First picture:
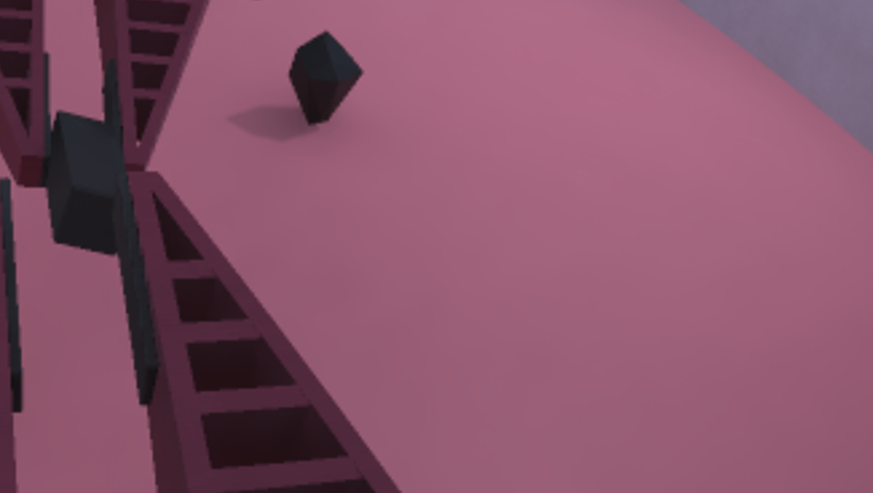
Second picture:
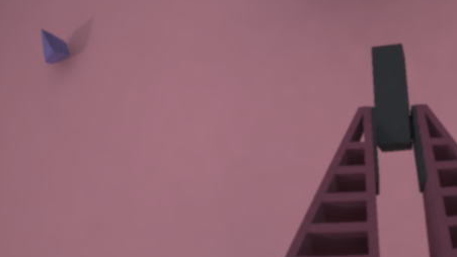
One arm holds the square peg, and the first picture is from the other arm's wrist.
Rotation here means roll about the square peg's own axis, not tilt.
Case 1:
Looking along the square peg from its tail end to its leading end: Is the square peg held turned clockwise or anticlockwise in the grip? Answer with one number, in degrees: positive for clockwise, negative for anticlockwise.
-10
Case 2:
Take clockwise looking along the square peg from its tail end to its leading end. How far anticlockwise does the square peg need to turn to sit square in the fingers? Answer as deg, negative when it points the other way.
-10
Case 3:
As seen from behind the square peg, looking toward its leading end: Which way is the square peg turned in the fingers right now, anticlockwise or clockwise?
Anticlockwise
